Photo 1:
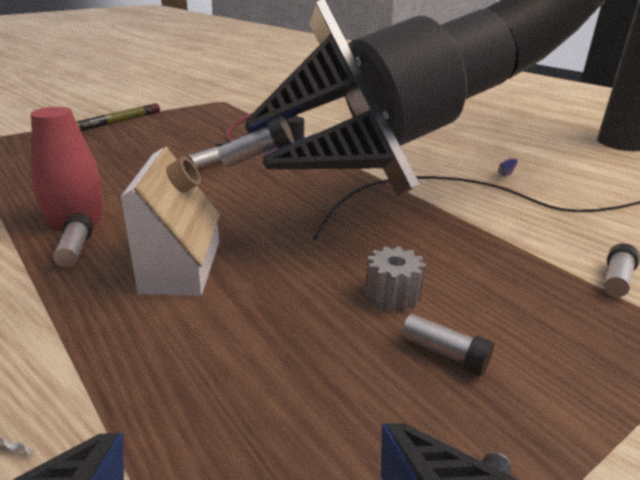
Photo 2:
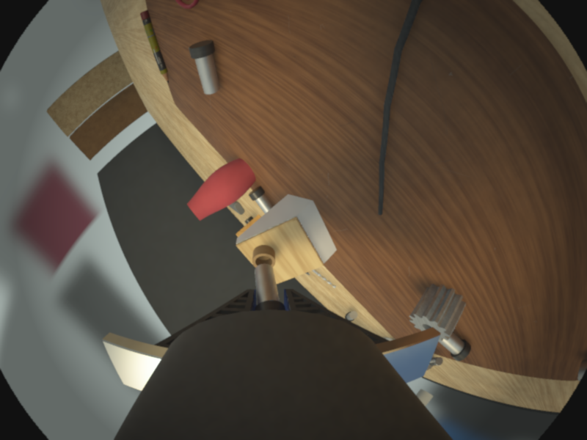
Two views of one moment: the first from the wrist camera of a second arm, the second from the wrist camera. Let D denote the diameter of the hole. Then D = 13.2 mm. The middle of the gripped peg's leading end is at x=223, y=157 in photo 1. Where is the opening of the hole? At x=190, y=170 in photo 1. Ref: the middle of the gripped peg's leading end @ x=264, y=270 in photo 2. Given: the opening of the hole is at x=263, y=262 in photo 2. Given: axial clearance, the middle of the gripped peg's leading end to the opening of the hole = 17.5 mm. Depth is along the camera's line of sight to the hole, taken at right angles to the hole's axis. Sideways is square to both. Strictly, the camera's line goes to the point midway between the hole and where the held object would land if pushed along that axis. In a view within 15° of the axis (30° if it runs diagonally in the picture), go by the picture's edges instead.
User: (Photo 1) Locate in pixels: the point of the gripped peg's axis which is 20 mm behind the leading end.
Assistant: x=254, y=144
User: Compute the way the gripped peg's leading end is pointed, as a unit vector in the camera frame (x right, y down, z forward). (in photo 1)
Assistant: [-0.92, 0.35, 0.20]
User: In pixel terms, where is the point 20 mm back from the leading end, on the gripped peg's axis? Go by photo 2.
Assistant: x=267, y=293
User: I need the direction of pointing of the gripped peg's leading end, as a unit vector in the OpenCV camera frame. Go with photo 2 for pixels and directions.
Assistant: [-0.20, -0.48, 0.85]
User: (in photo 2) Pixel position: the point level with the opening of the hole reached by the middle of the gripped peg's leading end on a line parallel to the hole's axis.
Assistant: x=264, y=253
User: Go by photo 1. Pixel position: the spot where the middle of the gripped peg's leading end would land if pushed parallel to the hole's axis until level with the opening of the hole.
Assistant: x=199, y=172
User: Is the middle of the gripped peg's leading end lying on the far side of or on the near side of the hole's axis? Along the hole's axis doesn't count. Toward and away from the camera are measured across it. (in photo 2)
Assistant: Near side
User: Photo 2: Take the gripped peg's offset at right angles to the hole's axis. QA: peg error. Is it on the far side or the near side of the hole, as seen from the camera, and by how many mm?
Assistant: Near side, 9.3 mm
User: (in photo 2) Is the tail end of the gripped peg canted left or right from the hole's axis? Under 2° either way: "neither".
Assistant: Right
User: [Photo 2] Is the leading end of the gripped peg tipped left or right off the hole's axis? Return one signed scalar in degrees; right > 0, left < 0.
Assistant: -5.9
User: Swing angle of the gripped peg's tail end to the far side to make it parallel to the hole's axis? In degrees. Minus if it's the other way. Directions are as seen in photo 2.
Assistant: 4.3
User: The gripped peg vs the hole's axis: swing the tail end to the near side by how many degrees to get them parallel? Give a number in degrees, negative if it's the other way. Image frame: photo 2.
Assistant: -4.3
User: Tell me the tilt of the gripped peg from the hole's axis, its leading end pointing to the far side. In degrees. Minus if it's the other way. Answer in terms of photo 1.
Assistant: -2.1
